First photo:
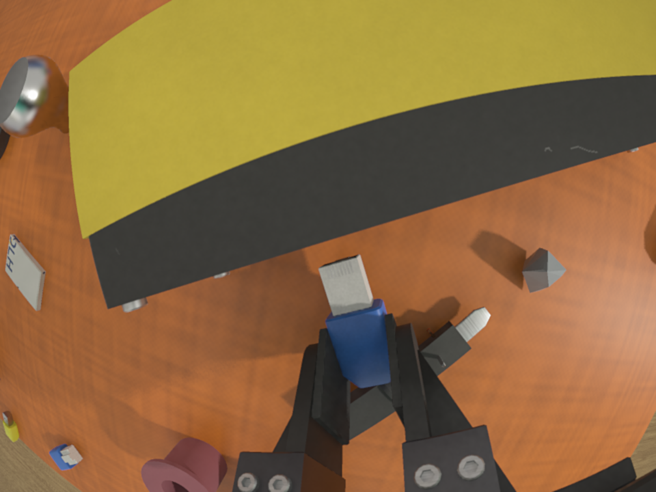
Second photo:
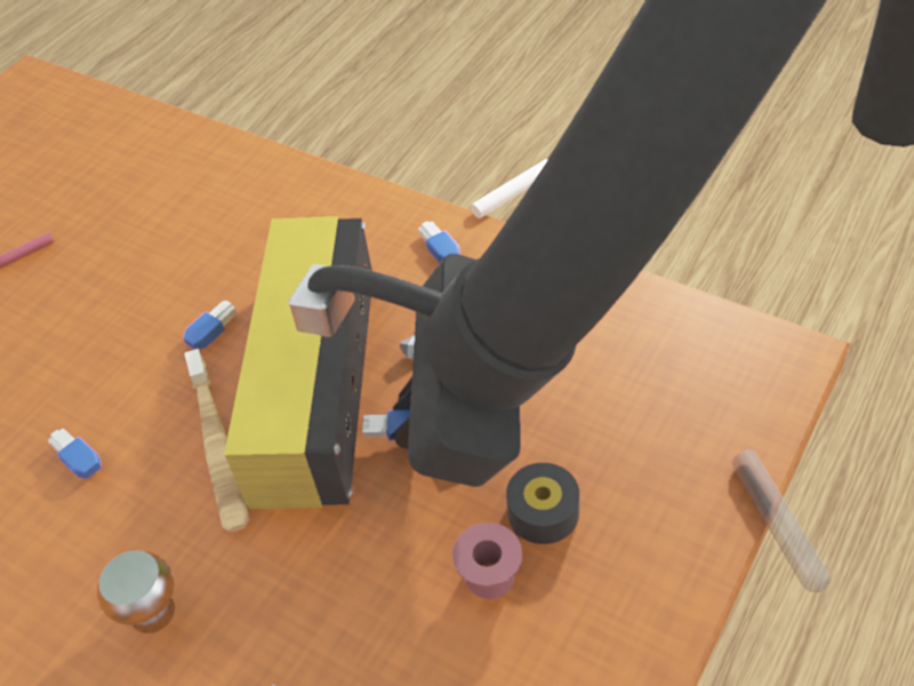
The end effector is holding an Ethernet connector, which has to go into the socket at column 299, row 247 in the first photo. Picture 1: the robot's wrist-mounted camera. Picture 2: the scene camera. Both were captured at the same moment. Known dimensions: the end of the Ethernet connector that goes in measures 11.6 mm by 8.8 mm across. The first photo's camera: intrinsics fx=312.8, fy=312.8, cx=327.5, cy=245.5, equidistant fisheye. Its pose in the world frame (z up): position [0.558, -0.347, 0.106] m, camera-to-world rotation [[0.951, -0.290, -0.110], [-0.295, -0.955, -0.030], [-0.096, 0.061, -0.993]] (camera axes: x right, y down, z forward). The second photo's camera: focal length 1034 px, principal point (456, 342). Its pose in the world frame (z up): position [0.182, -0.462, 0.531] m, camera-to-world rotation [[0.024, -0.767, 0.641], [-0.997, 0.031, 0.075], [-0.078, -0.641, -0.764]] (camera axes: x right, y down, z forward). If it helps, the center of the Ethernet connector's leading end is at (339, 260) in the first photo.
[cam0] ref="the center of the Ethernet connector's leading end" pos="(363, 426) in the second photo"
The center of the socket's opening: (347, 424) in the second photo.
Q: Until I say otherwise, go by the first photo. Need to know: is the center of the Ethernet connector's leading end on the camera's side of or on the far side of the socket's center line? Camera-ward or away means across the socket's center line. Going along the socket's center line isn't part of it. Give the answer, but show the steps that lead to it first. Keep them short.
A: The first photo: tip at (339, 260), socket at (299, 247)
The second photo: tip at (363, 426), socket at (347, 424)
Let g be the gap along the axis, d the offset away from the first photo's camera, and s the offset to the right in the first photo
s ≈ 9.3 mm
In the first photo it looks 7.1 mm out along the axis: 1.0 g - 0.01 d = 7.1
In the second photo it looks 1.4 mm across the axis (down is positive): 0.69 d - 0.72 s = 1.4
Solving: g = 7.2 mm, d = 11.7 mm
Answer: far side
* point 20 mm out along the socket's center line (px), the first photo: (322, 321)
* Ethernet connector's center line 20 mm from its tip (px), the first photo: (358, 323)
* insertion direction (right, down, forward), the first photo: [-0.30, -0.96, -0.03]
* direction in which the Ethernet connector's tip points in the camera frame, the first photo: [-0.30, -0.96, -0.03]
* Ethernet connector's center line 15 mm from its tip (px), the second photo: (388, 425)
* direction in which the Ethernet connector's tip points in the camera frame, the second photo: [-1.00, 0.03, 0.08]
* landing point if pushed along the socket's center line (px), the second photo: (352, 426)
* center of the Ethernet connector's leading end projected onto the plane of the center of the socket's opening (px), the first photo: (332, 237)
